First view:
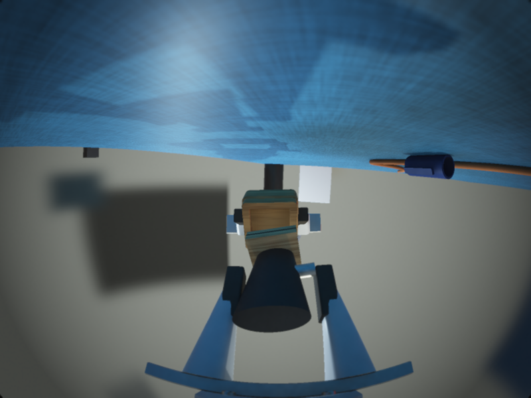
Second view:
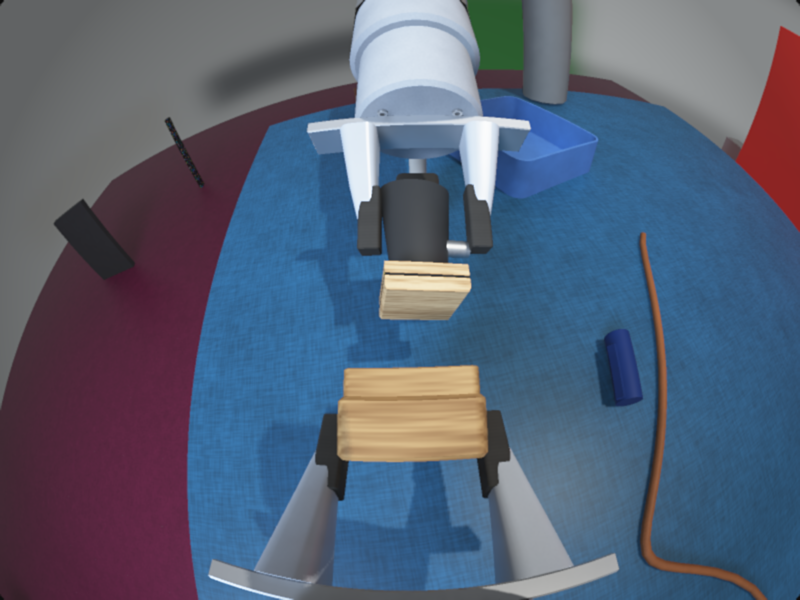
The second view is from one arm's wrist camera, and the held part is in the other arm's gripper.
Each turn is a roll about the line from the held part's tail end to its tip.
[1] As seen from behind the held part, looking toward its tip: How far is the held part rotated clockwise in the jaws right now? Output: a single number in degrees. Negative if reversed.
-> -8.9
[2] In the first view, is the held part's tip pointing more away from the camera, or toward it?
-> Away
